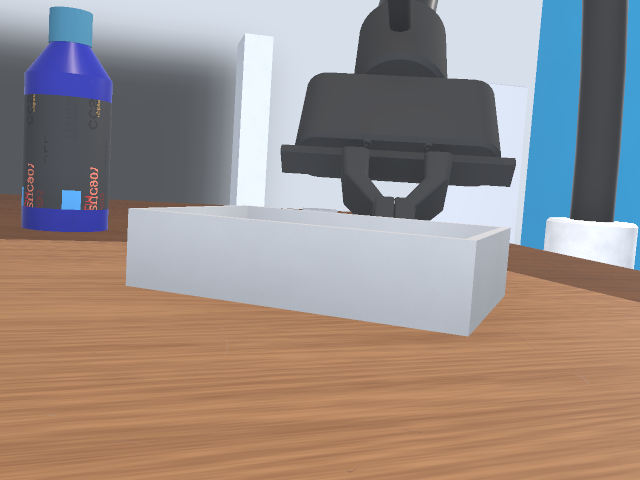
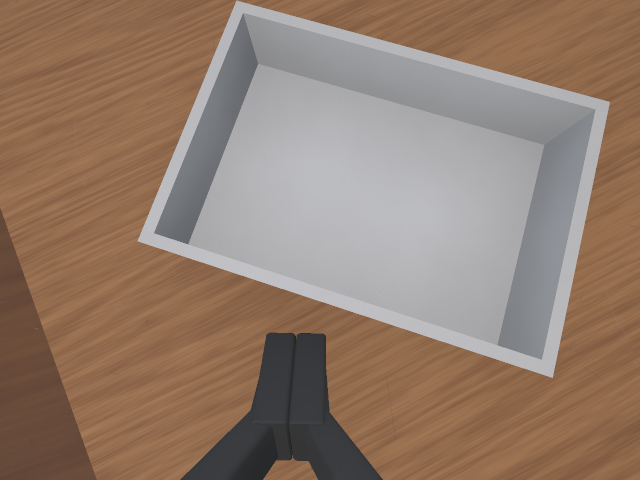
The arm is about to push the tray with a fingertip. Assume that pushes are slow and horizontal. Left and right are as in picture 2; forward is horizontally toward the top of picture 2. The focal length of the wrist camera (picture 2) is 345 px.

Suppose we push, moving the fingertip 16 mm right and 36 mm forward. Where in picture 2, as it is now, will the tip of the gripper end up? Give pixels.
(342, 255)

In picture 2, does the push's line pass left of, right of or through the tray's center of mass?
Through it

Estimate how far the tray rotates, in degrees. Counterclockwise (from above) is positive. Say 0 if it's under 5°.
0

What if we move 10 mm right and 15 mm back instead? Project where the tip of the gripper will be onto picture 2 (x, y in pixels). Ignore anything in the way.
(325, 400)
